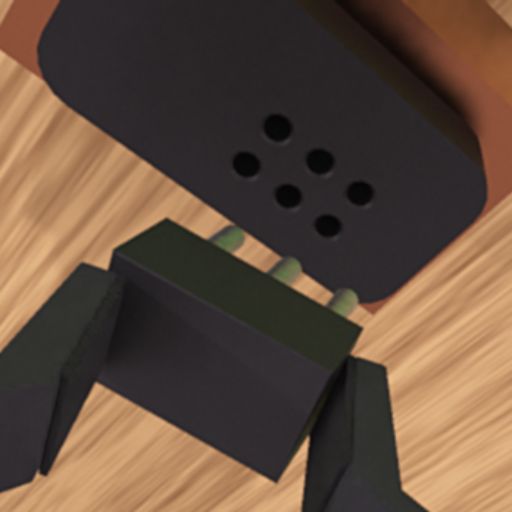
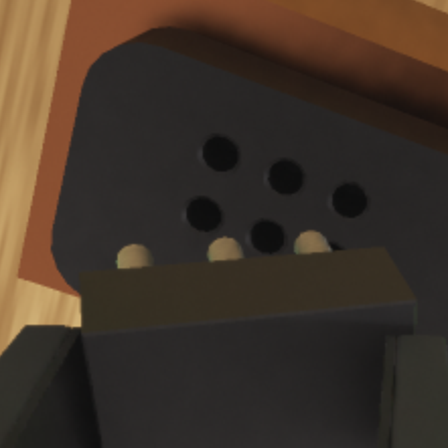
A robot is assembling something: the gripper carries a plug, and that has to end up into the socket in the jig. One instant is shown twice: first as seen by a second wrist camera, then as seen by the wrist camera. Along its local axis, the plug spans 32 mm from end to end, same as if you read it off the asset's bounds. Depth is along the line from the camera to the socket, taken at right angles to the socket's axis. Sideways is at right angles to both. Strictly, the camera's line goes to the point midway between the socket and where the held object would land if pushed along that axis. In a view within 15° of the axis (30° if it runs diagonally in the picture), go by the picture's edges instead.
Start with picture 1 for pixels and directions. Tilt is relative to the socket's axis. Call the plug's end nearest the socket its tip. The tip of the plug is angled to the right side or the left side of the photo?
It is angled to the right side.
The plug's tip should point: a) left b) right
a
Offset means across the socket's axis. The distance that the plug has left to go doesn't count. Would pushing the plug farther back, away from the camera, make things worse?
Yes
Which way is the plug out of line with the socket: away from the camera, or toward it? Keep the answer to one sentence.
It is out of line away from the camera.
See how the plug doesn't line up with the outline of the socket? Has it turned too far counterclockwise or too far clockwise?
counterclockwise
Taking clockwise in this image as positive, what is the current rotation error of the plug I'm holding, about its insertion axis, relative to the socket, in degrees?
-18.6°
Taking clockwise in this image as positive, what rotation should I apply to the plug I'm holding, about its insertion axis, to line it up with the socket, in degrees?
+18.6°
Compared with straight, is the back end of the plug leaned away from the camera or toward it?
Toward the camera
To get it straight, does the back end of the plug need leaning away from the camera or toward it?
Away from the camera
